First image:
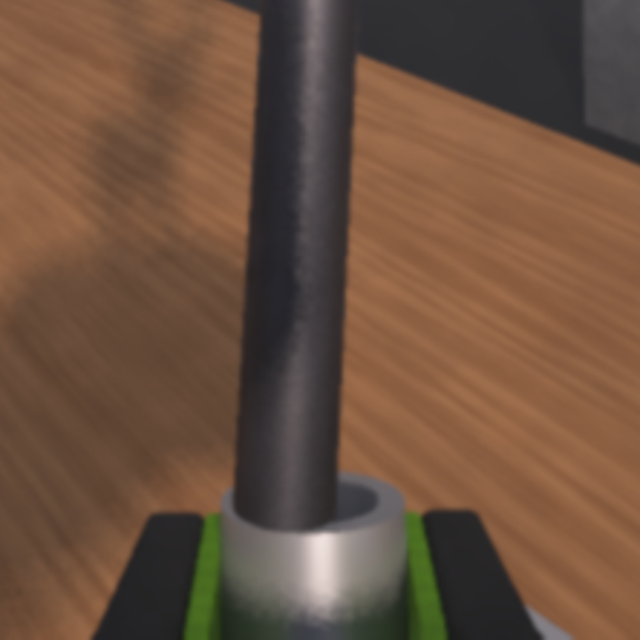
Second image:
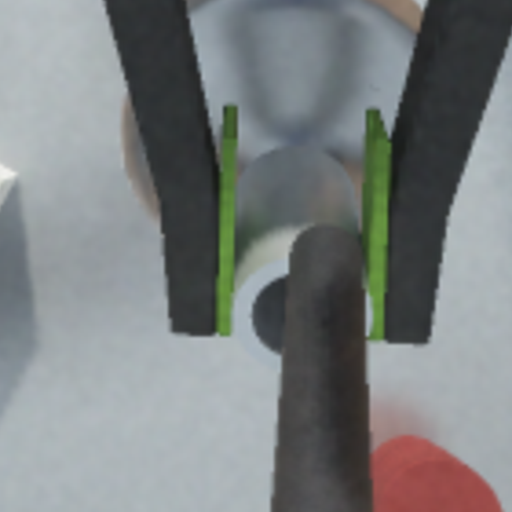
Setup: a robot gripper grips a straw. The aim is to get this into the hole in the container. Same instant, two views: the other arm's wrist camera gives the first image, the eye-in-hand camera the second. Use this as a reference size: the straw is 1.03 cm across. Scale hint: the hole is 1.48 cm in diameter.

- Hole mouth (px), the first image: x=312, y=499
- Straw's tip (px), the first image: x=284, y=507
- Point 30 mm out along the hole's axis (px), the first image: x=306, y=216
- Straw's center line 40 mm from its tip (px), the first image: x=304, y=98
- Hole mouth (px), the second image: x=302, y=316
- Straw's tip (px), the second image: x=326, y=258
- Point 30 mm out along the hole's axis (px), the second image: x=312, y=473
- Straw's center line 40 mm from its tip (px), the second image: x=323, y=447
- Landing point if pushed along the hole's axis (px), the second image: x=325, y=245
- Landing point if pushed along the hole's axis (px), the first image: x=284, y=541
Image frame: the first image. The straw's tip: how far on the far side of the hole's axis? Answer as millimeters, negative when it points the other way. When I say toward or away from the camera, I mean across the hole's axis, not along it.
-11.9
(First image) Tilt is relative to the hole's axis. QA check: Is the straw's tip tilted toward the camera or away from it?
The tip is tilted 5° away from the camera.
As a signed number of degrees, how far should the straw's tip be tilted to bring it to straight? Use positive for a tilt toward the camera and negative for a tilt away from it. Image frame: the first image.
+5°
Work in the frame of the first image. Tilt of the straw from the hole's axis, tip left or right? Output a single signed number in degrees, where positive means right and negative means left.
-4
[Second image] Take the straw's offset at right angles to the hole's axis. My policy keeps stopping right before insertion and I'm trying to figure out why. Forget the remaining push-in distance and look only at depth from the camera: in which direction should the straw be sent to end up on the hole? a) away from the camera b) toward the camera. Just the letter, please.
a
